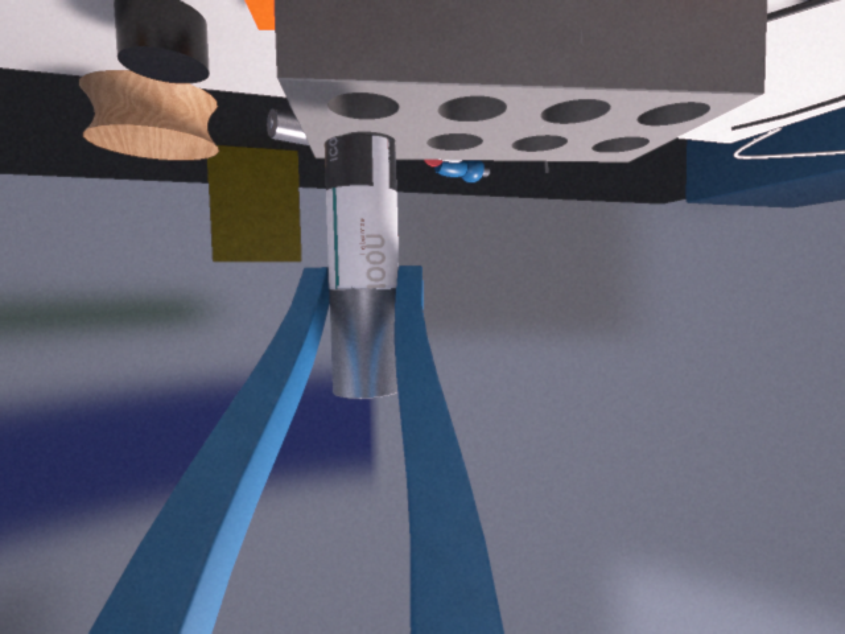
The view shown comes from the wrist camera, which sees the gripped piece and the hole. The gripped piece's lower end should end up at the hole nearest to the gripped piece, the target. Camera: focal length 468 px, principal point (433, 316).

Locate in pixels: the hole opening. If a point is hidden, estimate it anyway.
(363, 107)

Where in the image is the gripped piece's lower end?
(360, 144)

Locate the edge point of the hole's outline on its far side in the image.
(364, 119)

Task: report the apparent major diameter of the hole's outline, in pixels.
72 px

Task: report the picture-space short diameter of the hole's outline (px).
27 px

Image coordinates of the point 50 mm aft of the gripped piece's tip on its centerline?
(365, 335)

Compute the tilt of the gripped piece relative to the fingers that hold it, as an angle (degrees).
54 degrees

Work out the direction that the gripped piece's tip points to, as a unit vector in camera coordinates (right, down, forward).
[-0.02, -1.00, -0.07]

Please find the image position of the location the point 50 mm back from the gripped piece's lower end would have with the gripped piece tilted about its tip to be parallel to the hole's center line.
(365, 335)

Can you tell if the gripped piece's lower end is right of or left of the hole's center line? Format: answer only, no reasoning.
left

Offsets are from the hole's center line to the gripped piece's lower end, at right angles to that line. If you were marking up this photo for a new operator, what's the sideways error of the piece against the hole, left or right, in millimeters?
Left, 1 mm

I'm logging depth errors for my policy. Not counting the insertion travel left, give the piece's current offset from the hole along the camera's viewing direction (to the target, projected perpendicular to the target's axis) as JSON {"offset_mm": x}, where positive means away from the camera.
{"offset_mm": -3}

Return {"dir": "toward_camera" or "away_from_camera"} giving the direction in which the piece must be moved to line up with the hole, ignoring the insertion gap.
{"dir": "away_from_camera"}
